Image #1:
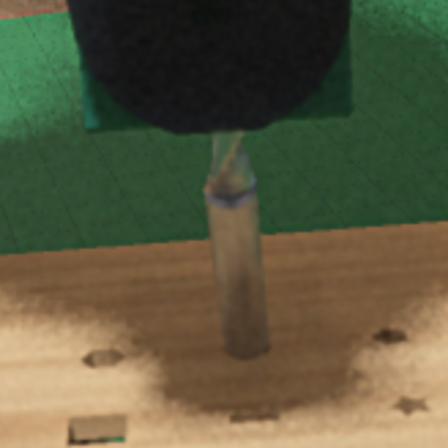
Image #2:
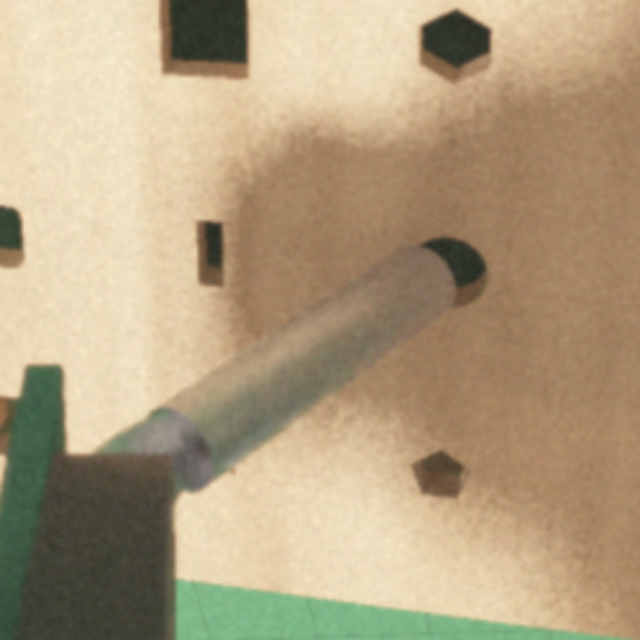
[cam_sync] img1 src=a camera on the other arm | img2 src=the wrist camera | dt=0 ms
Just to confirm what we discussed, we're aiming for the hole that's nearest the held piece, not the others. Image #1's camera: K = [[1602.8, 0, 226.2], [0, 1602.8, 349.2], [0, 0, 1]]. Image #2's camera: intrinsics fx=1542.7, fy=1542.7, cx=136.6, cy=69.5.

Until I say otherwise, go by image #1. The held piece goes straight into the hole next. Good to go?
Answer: No. Tilt the held piece's back end 27° away from the viewer, pivoting on its leading end. Move the held piece 1 mm away from the viewer. Then slide it straight in.
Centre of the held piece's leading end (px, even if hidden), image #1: (246, 344)
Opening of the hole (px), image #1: (247, 347)
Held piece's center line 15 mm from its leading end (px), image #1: (236, 251)
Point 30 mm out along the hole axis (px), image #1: (227, 68)
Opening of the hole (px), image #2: (447, 273)
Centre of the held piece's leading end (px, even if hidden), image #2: (425, 279)
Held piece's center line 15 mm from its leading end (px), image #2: (280, 378)
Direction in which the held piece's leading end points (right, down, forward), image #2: [0.66, -0.27, 0.70]
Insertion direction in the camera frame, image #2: [0.25, -0.36, 0.90]
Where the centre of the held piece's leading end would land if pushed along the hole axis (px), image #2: (426, 271)
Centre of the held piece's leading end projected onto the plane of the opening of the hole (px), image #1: (247, 352)
